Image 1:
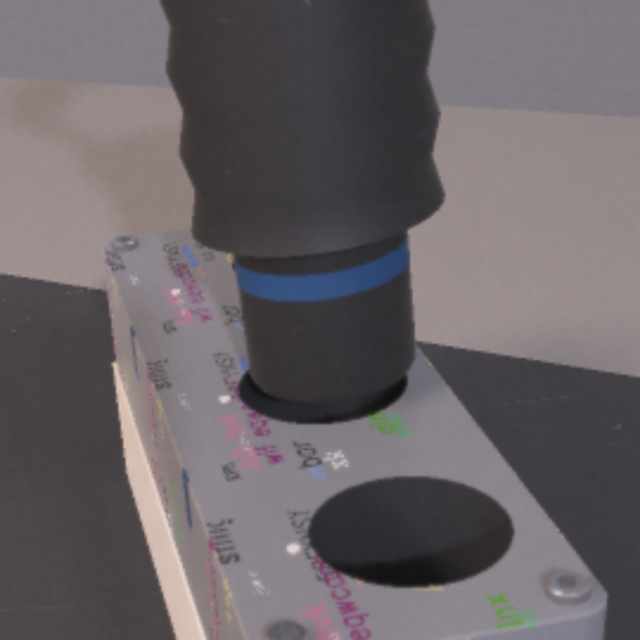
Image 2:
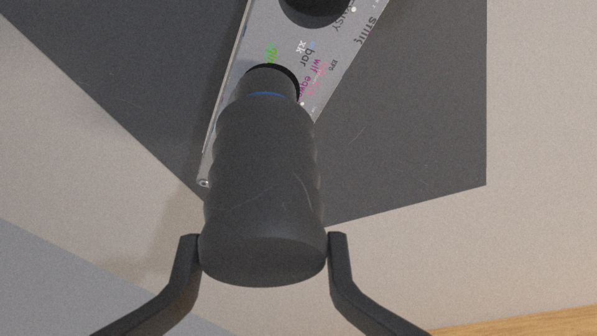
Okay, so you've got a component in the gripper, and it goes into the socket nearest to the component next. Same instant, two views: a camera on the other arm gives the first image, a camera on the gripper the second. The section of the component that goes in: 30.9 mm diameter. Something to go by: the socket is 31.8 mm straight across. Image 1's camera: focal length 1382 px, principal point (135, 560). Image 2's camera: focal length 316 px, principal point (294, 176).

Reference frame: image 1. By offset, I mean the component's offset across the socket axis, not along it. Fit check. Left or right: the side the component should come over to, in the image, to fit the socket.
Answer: Left

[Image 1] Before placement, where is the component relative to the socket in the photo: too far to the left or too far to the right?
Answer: It's too far to the right.

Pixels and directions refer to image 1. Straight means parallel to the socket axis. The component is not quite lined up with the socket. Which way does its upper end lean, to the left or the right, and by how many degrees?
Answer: To the left, 3.9°

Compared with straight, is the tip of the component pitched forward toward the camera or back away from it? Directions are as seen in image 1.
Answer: The tip is pitched forward toward the camera.

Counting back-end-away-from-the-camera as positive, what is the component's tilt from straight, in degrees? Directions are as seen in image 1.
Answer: 2.4 degrees

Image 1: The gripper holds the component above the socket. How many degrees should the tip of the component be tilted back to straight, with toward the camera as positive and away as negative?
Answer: -2.4°
